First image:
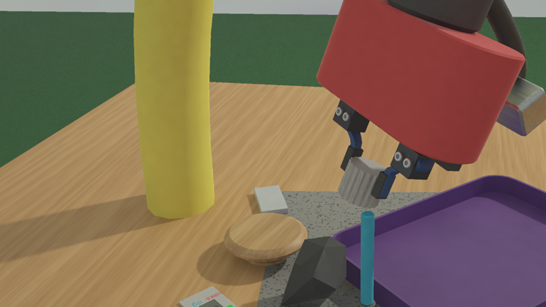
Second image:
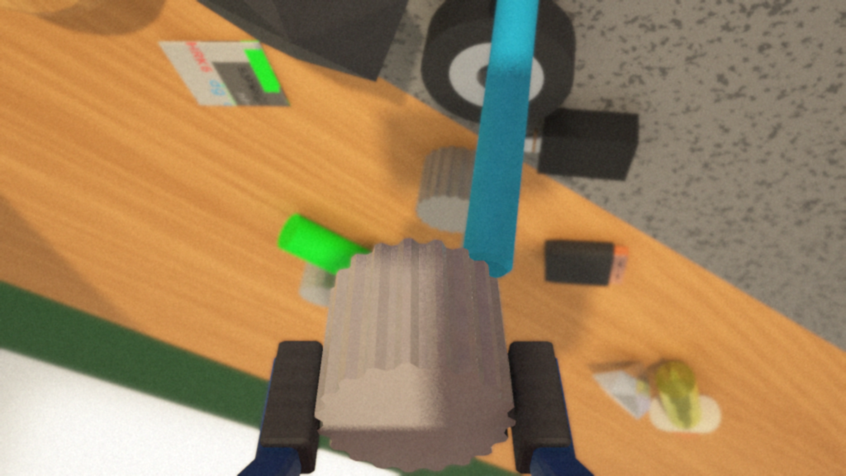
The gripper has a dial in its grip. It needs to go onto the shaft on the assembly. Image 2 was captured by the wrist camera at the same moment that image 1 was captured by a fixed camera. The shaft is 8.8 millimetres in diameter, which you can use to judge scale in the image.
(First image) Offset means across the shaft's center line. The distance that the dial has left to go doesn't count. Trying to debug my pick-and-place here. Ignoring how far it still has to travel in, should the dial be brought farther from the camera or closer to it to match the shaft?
Closer
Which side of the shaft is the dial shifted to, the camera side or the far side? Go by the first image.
The far side, 8.7 mm.
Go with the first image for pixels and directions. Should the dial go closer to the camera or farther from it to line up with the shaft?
Closer
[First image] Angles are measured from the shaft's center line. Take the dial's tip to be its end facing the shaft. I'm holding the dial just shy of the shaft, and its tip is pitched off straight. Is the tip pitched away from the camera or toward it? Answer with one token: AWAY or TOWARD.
TOWARD
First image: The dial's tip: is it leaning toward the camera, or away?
toward
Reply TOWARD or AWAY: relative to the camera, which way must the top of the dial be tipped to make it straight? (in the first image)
TOWARD
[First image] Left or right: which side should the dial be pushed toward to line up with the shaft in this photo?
right
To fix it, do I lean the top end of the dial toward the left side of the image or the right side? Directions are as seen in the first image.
Left side
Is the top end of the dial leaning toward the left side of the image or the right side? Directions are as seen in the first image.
Right side
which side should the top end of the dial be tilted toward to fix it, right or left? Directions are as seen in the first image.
left
